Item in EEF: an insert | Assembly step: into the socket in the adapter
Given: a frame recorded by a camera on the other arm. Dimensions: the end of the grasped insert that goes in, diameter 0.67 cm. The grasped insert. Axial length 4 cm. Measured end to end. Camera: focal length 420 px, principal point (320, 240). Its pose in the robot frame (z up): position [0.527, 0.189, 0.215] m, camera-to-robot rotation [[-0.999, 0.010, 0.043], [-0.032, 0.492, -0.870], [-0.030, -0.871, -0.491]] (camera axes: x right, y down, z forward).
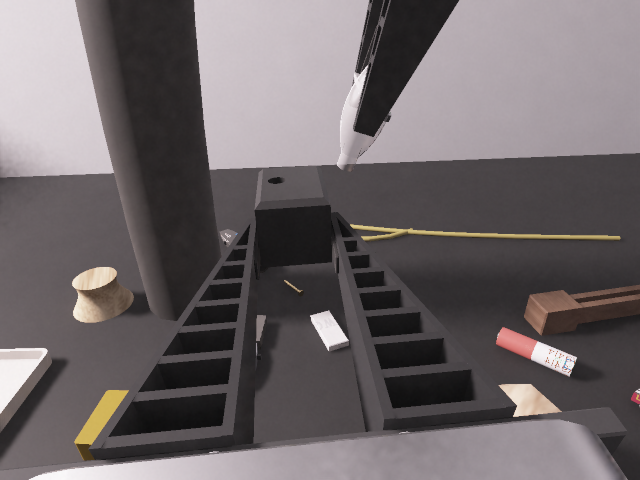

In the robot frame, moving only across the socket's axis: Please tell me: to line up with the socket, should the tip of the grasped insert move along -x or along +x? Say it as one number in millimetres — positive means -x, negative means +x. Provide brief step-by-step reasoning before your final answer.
Move right ≈ -26.7 mm, along [-1.00, -0.07, 0.01]
Move to the far side ≈ -1.7 mm, along [0.07, -1.00, 0.00]
x: -26.7 × -1.0 + -1.7 × 0.07 = 26.6 mm
=> -26.6

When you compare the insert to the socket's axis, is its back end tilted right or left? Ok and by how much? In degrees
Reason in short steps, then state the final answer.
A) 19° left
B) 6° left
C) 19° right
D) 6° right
Tip at (344, 167)
10 mm back along its center line: (353, 144)
If it were straight, that would be at (344, 142)
The difference has a component of 8.7 px right
At about 2.66 px/mm, that's 8.7 / 2.66 = 3.3 mm
Its back end leans asin(3.3 / 10) = 19° that way, so its tip points left
=> C

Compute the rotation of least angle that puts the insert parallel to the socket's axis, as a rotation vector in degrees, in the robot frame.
[5, 20, 0]

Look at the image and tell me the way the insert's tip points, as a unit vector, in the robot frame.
[0.33, -0.08, -0.94]
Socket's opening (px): (276, 180)
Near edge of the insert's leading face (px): (345, 171)
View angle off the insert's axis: 67°
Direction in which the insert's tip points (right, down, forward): [-0.30, 0.78, 0.55]
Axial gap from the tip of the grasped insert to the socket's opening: 3.3 mm
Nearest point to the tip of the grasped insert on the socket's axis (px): (276, 172)
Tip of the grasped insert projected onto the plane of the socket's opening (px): (345, 175)
